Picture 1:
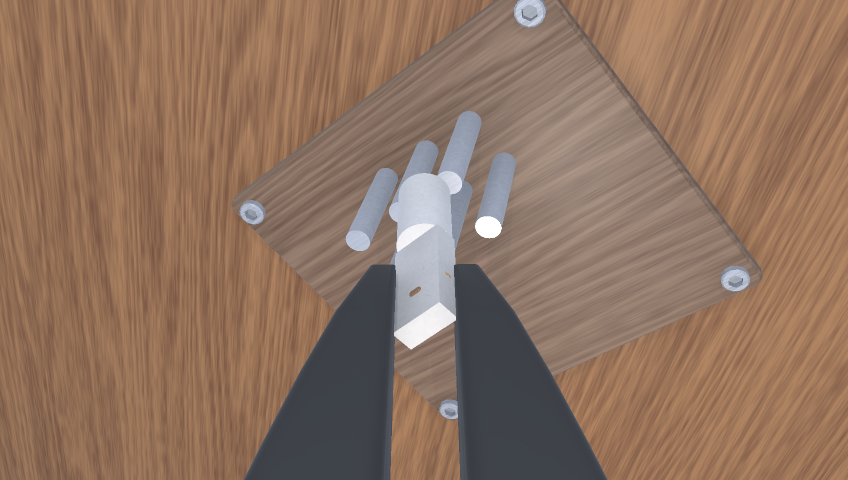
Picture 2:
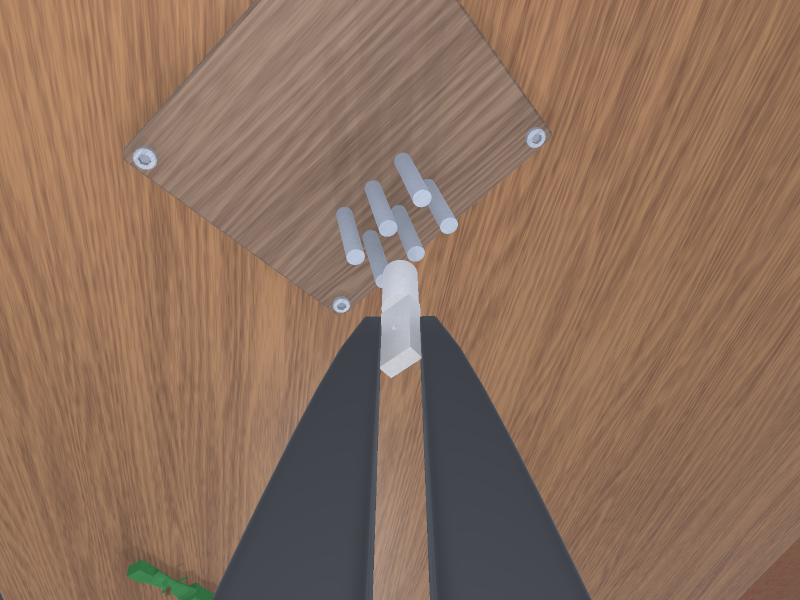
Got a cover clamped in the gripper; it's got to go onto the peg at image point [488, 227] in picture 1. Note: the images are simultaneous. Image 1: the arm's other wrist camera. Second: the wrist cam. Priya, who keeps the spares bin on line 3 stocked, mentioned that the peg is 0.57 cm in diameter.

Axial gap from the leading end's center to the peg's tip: 1 mm
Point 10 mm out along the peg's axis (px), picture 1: x=481, y=254
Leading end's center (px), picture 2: x=400, y=274
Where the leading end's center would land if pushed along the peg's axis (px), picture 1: x=425, y=191
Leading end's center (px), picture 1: x=424, y=194
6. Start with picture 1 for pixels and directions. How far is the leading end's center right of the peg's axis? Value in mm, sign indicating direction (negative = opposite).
-15
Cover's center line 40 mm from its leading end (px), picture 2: x=400, y=359
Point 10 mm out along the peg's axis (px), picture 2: x=360, y=275
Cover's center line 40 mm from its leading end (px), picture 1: x=424, y=321
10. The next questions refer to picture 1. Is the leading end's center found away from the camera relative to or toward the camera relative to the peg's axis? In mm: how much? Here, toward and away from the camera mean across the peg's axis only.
Toward, 4 mm
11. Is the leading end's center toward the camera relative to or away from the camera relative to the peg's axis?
Toward
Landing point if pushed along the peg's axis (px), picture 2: x=399, y=271
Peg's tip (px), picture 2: x=355, y=257
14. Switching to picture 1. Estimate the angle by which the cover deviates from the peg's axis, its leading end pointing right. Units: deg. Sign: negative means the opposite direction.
-11.4
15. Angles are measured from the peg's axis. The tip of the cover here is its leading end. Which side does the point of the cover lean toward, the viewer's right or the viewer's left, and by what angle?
The viewer's left, 11.4°
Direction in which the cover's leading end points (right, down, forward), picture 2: [0.00, -0.59, 0.81]
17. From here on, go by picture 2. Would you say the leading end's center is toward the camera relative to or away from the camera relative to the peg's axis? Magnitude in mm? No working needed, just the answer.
Away, 10 mm
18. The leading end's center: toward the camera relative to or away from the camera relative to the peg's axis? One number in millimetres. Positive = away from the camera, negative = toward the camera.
10
